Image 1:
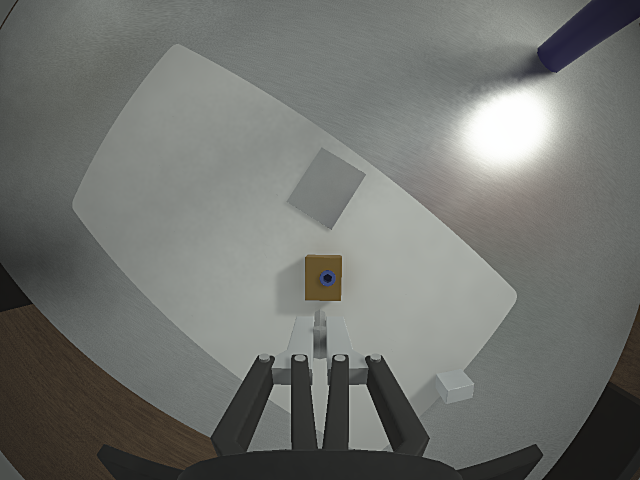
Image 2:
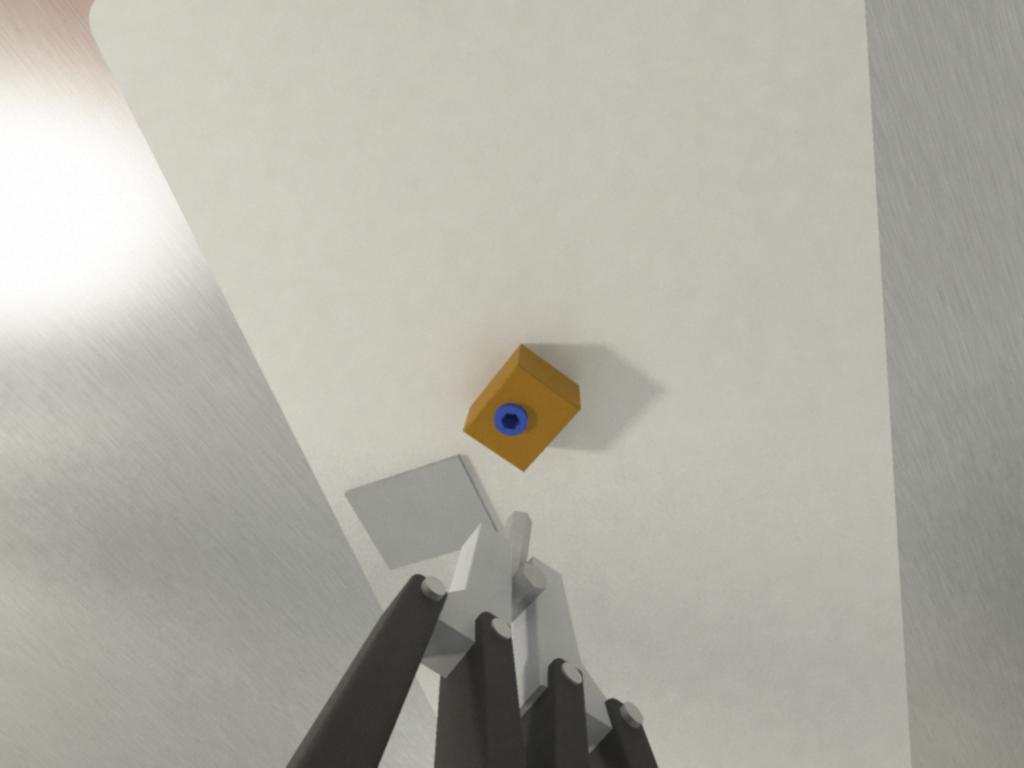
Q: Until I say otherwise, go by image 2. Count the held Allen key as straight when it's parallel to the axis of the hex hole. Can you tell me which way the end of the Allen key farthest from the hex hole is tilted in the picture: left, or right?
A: Left
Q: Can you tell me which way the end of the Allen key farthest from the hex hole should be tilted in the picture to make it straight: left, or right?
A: Right
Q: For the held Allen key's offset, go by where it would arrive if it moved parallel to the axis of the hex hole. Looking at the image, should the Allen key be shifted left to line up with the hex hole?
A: Yes
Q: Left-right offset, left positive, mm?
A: -8 mm
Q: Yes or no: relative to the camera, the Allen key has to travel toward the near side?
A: No
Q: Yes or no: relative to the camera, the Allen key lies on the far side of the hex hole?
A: No
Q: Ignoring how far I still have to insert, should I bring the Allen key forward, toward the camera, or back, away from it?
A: I should bring it back.
